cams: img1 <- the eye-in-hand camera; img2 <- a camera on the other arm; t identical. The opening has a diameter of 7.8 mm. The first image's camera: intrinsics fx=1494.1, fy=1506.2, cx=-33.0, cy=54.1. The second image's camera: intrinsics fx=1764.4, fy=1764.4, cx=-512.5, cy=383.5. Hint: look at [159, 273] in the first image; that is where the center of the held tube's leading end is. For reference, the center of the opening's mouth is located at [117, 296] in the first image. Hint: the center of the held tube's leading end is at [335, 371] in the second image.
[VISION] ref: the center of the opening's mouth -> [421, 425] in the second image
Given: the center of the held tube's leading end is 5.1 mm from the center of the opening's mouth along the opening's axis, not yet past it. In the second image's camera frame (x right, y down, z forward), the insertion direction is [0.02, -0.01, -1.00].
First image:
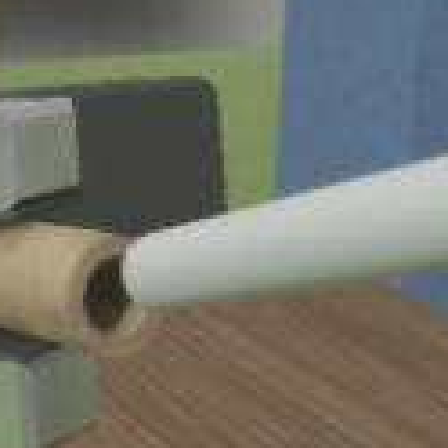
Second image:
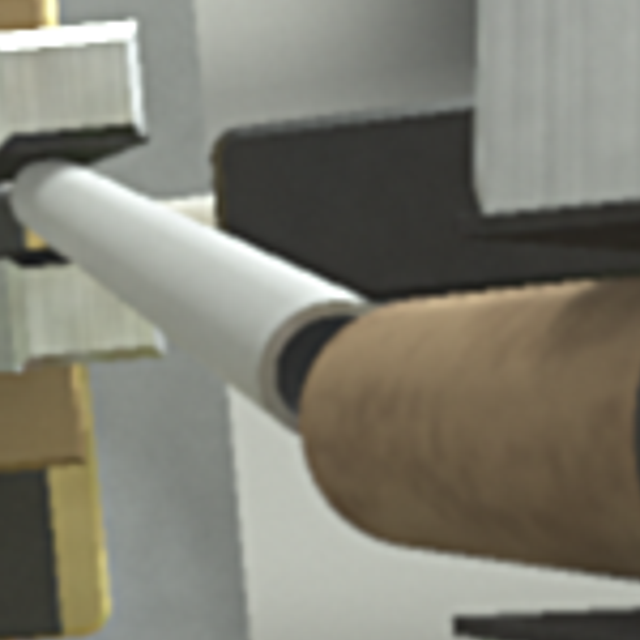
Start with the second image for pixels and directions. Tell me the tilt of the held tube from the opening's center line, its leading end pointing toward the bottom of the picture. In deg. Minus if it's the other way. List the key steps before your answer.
Leading end at [335, 371]
50 mm back along its center line: [127, 244]
If it were straight, that would be at [8, 385]
The difference has a component of 138.6 px toward the top of the picture
At about 13.02 px/mm, that's 138.6 / 13.02 = 10.6 mm
Its tail end leans asin(10.6 / 50) = 12° that way, so its leading end points toward the bottom of the picture
Answer: 12

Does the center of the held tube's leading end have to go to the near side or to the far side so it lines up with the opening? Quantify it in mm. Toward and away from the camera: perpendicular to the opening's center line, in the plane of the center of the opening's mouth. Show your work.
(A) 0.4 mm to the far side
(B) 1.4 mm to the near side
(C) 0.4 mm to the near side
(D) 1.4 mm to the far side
Leading end at [335, 371], opening at [421, 425]
Gap along the axis ≈ 5.1 mm
Pushed straight in, it lands at [391, 369]
Its miss has a component of 29.0 px to the near side
Scale that way ≈ 21.46 px/mm
Offset = 29.0 / 21.46 = 1.4 mm
Answer: D

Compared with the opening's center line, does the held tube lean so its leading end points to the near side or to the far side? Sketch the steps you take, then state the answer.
Leading end at [335, 371]
50 mm back along its center line: [127, 244]
If it were straight, that would be at [8, 385]
The difference has a component of 112.0 px to the far side
At about 12.92 px/mm, that's 112.0 / 12.92 = 8.7 mm
Its tail end leans asin(8.7 / 50) = 10° that way, so its leading end points to the near side
Answer: near side
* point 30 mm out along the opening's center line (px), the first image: [337, 344]
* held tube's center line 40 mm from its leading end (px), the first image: [405, 222]
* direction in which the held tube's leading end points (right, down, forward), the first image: [-0.30, 0.22, 0.93]
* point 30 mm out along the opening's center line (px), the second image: [158, 421]
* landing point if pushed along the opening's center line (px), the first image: [127, 267]

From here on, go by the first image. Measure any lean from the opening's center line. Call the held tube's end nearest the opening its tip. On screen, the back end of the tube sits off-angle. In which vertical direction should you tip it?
Down

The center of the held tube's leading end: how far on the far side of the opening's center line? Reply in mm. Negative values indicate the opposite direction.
0.5
